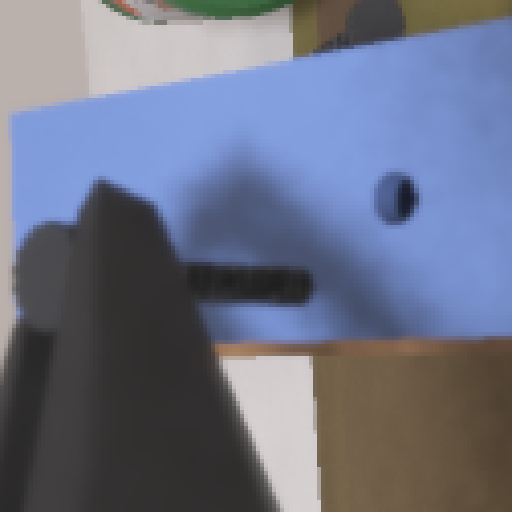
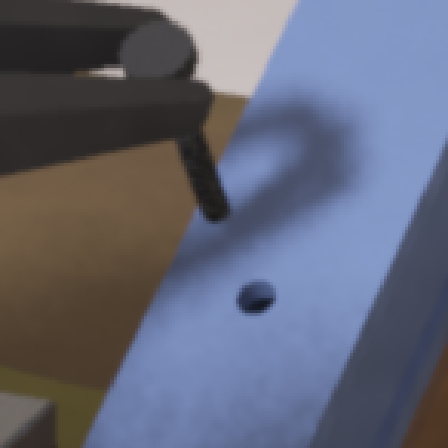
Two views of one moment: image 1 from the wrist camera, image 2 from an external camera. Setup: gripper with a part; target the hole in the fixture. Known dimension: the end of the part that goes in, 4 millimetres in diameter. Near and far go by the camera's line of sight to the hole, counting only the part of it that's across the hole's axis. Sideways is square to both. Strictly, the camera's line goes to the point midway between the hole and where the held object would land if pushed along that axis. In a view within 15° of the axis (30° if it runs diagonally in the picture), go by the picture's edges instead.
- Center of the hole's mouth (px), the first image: (395, 198)
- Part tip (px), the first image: (300, 287)
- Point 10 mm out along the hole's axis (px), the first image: (332, 194)
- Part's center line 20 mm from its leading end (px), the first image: (153, 281)
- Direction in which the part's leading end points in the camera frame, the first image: [0.77, 0.07, 0.64]
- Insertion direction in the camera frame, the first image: [0.73, 0.05, 0.69]
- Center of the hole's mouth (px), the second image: (256, 297)
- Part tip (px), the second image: (216, 212)
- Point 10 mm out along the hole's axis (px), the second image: (235, 254)
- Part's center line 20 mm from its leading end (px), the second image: (180, 114)
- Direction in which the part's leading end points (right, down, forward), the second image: [0.22, 0.56, 0.80]
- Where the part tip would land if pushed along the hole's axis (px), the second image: (226, 231)
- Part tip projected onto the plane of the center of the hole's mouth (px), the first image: (327, 287)
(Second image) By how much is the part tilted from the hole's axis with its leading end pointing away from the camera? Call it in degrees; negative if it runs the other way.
-1.3
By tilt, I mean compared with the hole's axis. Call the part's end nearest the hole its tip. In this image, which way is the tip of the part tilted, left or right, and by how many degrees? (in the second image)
Left, 3.6 degrees
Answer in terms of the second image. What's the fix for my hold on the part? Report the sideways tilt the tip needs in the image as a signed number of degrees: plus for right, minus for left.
3.6°
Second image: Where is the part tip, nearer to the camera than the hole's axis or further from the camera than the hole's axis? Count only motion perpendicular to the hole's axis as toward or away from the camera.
Further
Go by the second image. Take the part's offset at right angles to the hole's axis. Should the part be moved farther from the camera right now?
No
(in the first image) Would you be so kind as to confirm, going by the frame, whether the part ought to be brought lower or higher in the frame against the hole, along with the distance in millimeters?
Higher, 9 mm
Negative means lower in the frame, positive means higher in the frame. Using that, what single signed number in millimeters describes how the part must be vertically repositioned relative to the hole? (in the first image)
+9 mm
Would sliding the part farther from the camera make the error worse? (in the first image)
Yes
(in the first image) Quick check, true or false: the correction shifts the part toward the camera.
True
